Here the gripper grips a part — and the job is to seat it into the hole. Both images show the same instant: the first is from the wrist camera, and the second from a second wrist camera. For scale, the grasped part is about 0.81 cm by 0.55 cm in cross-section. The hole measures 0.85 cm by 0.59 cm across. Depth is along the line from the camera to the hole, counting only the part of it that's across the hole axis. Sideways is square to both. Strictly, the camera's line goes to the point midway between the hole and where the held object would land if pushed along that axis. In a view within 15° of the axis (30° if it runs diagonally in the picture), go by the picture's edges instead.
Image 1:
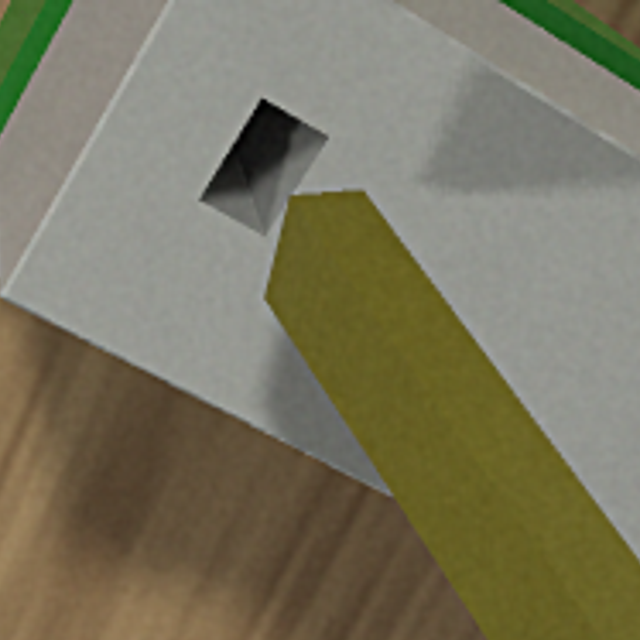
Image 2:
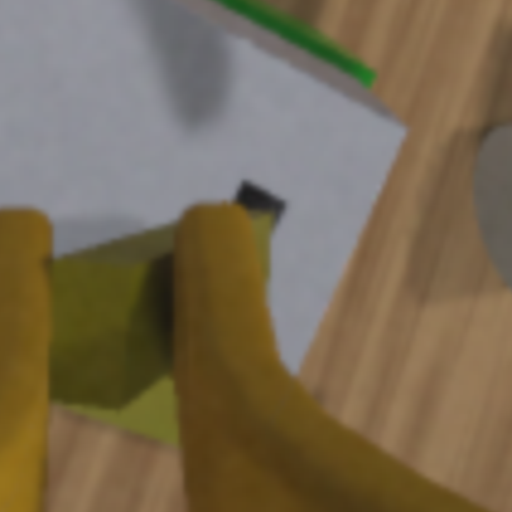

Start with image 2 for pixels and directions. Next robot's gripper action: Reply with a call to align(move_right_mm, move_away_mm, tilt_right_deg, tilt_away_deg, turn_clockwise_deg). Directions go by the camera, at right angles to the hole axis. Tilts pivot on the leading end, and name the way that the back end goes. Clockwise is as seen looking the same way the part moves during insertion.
align(1.4, 1.5, 11, 18, 24)
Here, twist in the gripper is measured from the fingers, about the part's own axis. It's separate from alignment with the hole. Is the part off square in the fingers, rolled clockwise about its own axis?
yes
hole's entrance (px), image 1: (263, 168)
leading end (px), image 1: (312, 244)
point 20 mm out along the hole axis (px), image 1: (304, 283)
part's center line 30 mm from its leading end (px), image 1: (515, 534)
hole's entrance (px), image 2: (248, 225)
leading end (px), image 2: (245, 251)
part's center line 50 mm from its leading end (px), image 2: (127, 311)
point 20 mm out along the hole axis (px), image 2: (273, 286)
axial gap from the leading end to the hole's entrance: 12 mm
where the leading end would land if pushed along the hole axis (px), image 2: (232, 218)
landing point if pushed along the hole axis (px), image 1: (287, 179)
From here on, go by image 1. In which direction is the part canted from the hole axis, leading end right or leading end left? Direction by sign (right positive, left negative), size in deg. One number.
-10
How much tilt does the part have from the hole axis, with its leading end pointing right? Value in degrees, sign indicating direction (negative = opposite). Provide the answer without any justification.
-10
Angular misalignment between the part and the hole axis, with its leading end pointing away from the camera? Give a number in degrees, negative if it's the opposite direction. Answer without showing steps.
-18
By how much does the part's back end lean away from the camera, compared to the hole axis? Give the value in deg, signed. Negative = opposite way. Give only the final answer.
18
